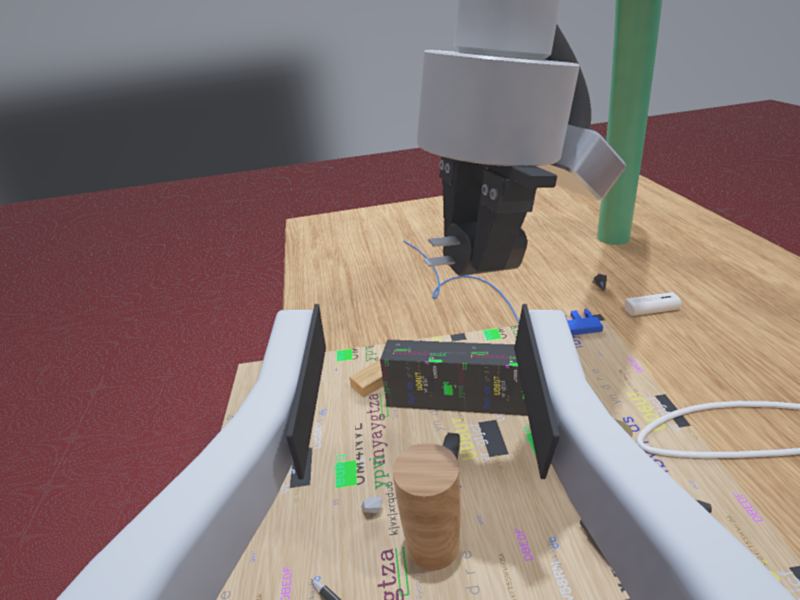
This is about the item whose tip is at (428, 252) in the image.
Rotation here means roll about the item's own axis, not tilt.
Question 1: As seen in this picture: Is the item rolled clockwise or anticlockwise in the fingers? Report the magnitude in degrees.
clockwise, 10°
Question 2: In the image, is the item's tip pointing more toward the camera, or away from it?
toward
